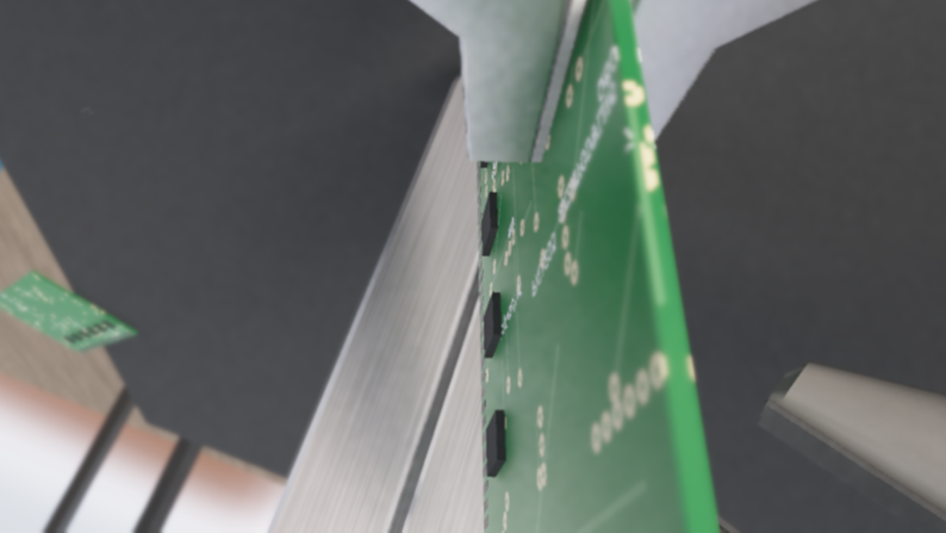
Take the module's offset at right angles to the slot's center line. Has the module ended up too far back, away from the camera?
No
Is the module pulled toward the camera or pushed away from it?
pulled
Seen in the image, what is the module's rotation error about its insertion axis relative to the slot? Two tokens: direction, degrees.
anticlockwise 17
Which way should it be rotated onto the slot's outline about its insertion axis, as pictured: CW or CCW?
CW
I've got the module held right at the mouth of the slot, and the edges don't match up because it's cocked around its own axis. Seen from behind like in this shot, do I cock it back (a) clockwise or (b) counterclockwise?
a
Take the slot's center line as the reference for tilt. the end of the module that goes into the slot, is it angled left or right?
left
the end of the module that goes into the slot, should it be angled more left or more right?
right
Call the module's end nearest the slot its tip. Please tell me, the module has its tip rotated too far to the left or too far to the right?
Too far to the left.
